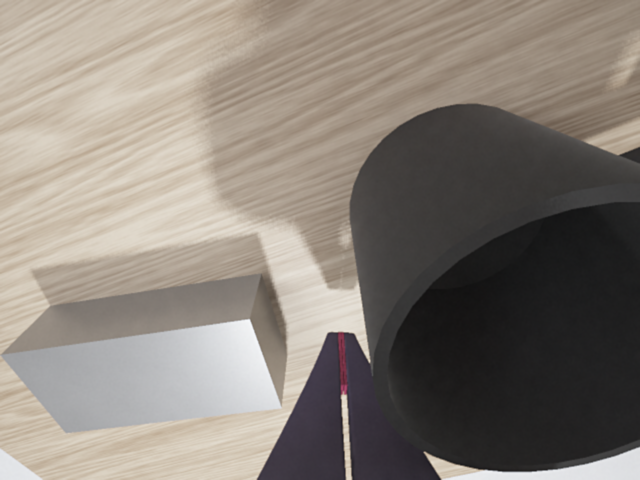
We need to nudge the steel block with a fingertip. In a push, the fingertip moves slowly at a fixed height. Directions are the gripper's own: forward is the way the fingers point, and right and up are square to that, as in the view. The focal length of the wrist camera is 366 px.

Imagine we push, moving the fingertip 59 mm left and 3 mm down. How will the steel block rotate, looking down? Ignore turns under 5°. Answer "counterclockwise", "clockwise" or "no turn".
counterclockwise
